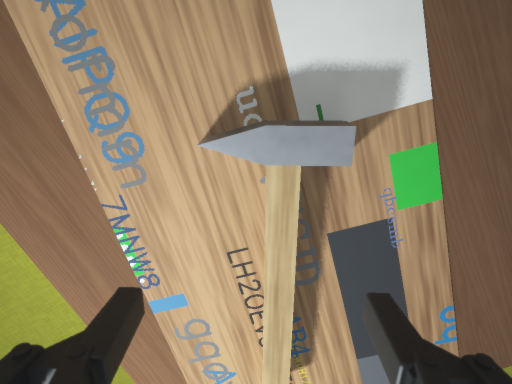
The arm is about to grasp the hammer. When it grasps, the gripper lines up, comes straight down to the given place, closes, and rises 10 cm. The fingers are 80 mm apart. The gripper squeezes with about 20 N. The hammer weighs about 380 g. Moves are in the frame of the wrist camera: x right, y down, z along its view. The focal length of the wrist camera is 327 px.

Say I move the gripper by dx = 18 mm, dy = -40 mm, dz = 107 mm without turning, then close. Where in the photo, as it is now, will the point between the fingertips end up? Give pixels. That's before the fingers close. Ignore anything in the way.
(281, 193)

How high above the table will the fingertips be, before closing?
4 mm

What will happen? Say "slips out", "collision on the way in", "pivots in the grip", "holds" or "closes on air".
holds
